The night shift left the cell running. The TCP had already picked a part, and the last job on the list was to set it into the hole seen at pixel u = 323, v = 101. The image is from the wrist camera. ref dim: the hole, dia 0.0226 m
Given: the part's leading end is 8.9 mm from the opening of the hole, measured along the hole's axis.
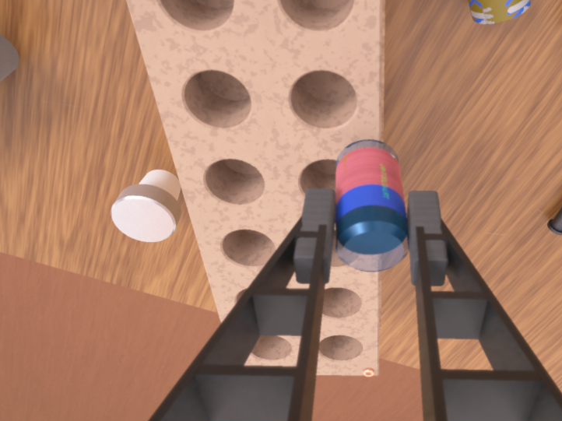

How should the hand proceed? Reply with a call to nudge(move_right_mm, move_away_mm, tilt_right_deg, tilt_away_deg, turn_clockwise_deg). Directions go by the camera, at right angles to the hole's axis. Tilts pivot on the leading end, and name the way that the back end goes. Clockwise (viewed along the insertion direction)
nudge(-16.8, -16.5, -4, -2, 0)
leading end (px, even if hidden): (367, 160)
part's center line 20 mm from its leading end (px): (369, 200)
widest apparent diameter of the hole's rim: 67 px
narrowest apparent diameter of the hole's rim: 57 px
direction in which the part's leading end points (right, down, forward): [-0.05, -0.63, 0.77]
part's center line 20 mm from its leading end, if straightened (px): (366, 198)
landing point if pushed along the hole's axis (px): (367, 146)
